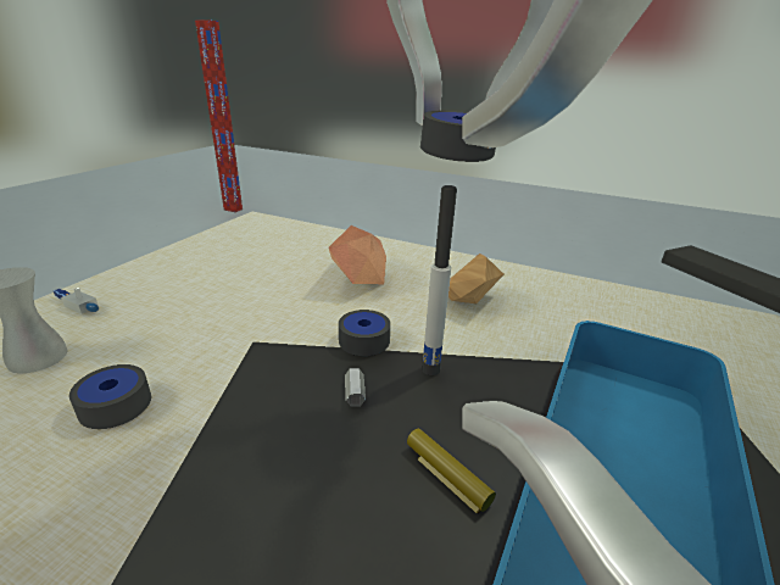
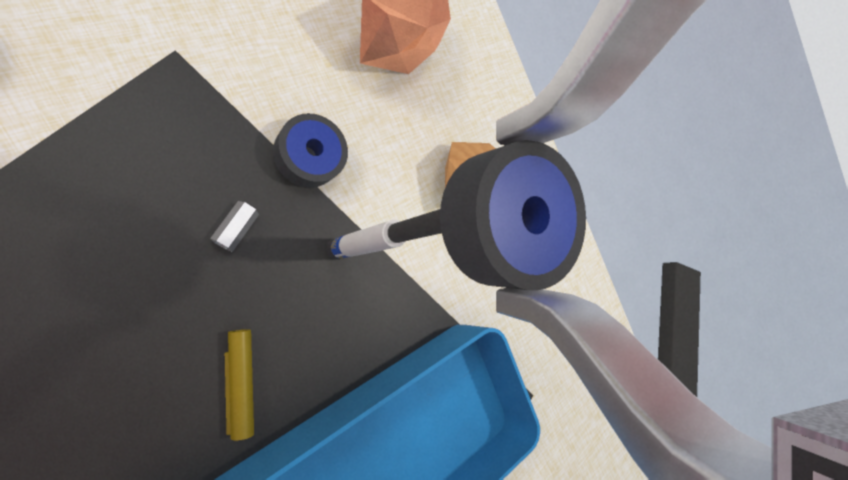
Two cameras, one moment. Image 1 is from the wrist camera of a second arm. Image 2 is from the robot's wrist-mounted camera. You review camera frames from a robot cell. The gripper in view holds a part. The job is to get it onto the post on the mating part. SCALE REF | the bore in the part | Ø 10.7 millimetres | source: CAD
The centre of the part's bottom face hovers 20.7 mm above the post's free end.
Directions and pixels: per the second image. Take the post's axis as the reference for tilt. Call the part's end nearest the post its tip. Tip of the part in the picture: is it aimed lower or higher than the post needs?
higher

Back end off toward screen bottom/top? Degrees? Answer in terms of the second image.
Toward screen bottom, 4°

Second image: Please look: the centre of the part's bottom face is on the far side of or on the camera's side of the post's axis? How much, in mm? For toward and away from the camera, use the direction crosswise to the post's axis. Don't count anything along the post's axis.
camera's side, 2.5 mm

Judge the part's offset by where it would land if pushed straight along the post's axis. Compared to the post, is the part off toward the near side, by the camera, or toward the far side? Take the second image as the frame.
Toward the near side, 2.5 mm.

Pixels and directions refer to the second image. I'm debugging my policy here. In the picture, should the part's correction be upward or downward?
Upward
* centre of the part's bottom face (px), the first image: (456, 151)
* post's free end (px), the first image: (449, 186)
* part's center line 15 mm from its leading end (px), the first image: (461, 123)
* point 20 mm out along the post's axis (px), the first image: (452, 151)
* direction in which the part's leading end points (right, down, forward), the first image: [-0.08, 0.84, 0.54]
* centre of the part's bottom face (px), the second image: (494, 219)
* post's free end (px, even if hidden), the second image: (459, 216)
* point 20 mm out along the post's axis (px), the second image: (495, 206)
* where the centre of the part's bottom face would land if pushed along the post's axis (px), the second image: (456, 228)
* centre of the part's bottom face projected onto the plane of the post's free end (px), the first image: (452, 188)

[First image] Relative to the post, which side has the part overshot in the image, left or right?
Right

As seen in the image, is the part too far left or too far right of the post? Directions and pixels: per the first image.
Too far right
